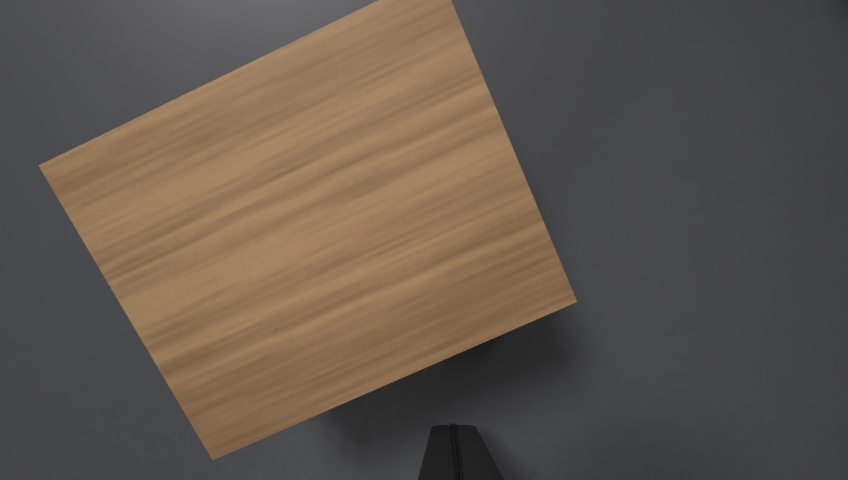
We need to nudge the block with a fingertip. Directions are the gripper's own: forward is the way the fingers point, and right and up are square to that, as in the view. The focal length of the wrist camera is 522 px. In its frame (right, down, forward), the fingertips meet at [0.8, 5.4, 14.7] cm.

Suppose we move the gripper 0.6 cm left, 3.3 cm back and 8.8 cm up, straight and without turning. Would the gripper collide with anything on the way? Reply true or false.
true

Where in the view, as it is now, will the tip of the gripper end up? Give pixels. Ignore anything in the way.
[439, 103]

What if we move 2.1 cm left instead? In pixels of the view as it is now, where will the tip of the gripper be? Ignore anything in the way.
[378, 433]

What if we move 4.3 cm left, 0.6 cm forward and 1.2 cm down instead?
[307, 459]
